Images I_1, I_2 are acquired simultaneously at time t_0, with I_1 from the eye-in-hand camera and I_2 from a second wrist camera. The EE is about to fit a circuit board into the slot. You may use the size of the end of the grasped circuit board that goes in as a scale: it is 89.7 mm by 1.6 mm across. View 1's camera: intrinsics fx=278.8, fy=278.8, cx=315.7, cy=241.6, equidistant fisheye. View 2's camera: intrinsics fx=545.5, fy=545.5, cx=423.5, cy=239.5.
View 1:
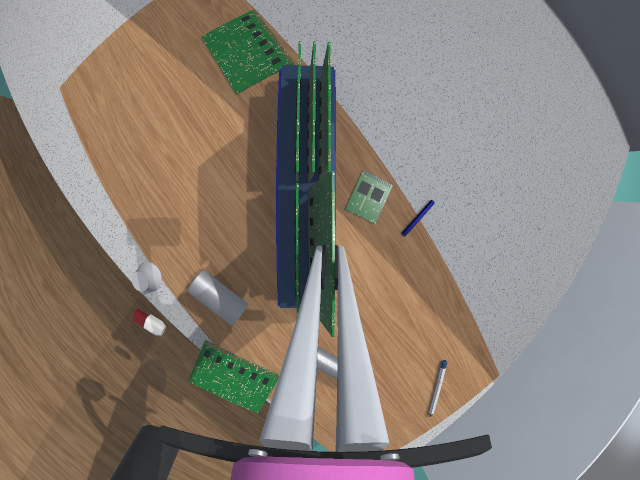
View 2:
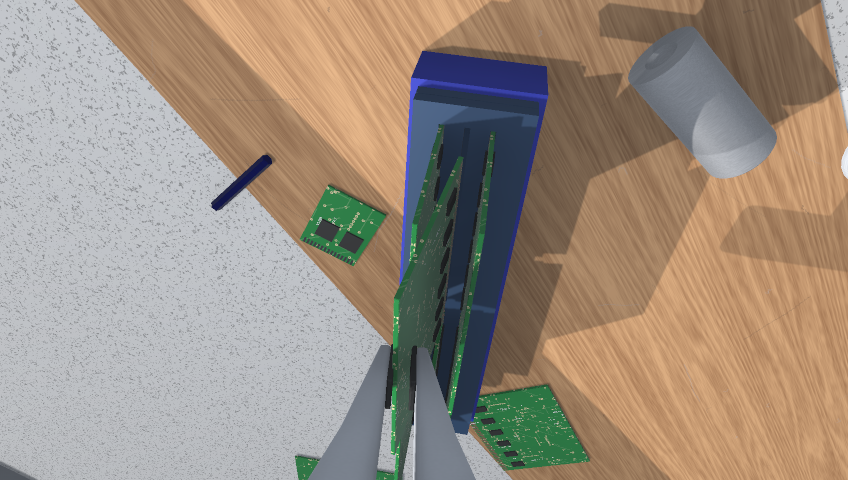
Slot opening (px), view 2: (454, 225)
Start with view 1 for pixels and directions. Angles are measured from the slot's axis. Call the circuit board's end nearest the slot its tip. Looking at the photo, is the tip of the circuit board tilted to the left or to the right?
To the left.
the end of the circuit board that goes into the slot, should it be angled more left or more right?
right
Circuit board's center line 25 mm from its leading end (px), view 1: (316, 250)
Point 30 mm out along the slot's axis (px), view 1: (310, 251)
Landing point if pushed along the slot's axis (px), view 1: (308, 245)
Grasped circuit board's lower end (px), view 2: (449, 250)
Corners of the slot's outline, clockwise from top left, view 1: (307, 190), (310, 191), (310, 296), (307, 296)
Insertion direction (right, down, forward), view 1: [-0.07, -0.13, 0.99]
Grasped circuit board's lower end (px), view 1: (309, 248)
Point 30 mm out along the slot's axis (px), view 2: (445, 274)
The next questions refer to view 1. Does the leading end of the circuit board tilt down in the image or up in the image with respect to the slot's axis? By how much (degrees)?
5° down
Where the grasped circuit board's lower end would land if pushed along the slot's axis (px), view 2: (454, 225)
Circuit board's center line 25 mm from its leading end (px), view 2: (431, 296)
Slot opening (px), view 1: (308, 245)
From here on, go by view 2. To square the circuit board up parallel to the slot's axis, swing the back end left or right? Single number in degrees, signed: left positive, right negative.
-8
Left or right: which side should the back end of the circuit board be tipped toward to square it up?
Right
